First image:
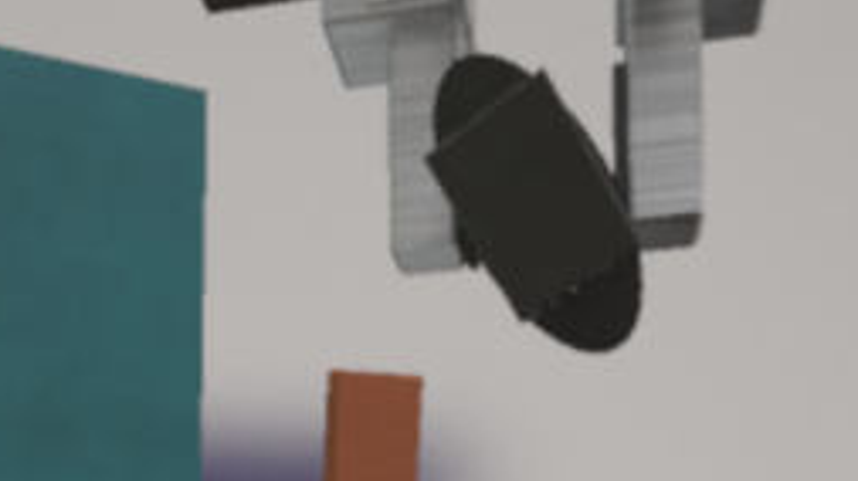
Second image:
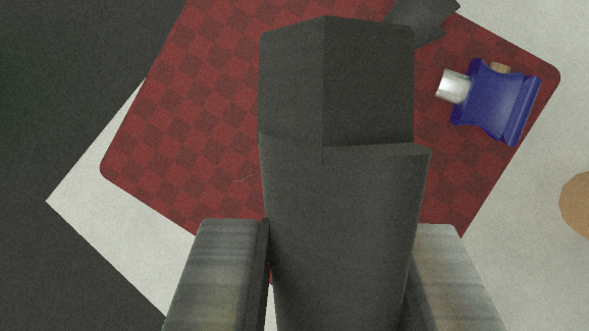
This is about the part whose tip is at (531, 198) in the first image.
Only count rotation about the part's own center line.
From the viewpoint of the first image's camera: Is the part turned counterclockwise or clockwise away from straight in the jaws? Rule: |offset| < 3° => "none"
counterclockwise
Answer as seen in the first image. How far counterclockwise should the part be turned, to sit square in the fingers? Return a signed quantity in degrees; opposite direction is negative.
-29
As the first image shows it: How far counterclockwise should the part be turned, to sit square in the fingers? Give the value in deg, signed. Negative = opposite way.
-29
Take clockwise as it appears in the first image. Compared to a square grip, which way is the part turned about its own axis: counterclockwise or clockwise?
counterclockwise
